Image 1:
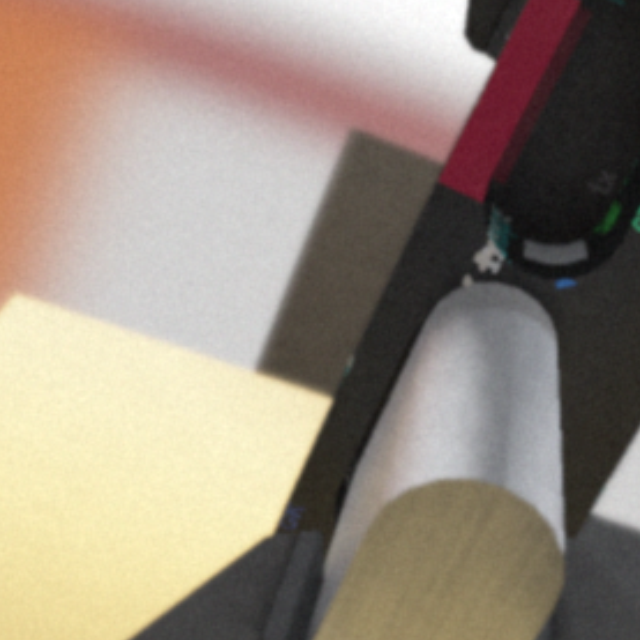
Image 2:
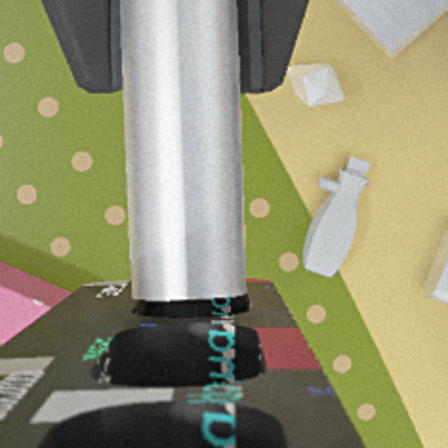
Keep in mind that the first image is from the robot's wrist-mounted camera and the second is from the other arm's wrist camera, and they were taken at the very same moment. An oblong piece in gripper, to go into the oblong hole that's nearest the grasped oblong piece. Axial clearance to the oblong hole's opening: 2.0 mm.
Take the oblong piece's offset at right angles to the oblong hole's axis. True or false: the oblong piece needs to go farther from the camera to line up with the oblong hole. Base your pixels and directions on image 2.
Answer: True
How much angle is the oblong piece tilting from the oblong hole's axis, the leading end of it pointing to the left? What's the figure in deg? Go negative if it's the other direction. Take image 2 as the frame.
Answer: -1
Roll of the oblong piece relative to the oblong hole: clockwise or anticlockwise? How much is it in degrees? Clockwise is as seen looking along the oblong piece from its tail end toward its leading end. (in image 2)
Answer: 1° anticlockwise
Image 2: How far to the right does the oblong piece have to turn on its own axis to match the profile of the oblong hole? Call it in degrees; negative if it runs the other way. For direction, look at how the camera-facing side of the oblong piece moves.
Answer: -1
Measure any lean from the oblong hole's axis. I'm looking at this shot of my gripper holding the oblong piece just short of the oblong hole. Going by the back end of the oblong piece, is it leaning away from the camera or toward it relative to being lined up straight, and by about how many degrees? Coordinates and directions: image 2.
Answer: Away from the camera, 3°
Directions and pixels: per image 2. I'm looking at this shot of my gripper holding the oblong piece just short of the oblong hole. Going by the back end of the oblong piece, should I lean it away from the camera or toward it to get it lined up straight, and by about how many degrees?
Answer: Toward the camera, 3°
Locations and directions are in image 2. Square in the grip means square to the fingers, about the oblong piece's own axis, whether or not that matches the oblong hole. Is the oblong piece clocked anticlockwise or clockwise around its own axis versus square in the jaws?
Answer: Clockwise
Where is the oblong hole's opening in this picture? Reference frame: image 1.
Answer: (435, 442)
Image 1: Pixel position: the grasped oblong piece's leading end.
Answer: (449, 424)
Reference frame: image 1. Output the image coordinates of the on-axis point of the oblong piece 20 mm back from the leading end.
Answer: (435, 503)
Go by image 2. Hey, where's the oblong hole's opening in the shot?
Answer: (193, 300)
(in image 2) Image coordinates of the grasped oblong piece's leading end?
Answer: (190, 290)
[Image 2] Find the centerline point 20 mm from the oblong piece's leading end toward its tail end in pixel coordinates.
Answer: (185, 155)
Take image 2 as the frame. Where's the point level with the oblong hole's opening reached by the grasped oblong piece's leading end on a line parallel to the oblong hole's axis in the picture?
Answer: (191, 303)
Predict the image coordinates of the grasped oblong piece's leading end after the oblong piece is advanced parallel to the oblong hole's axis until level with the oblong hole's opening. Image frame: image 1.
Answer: (451, 418)
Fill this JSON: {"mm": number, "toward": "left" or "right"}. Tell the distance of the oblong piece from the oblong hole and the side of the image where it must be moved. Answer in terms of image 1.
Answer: {"mm": 1.2, "toward": "left"}
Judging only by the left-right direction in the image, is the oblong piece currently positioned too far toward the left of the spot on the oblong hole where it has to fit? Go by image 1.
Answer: No
